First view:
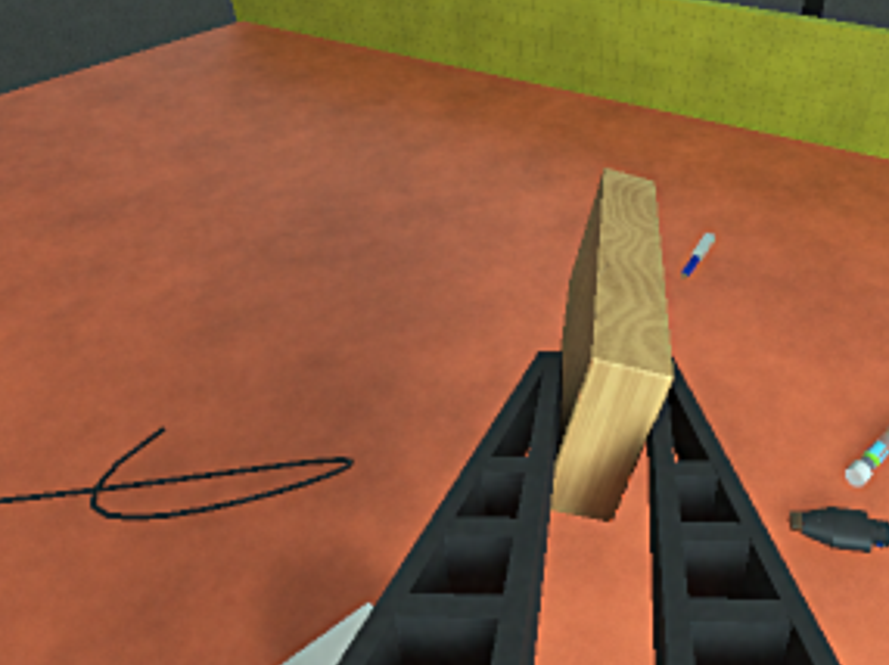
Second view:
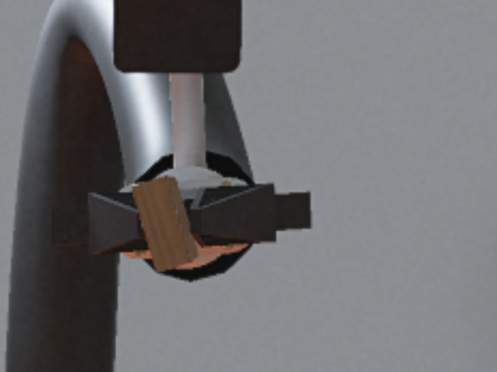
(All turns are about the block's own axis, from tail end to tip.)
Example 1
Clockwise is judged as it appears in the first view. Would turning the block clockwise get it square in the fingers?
No
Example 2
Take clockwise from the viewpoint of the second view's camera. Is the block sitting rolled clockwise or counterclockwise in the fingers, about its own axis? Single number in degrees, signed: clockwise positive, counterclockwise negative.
-15
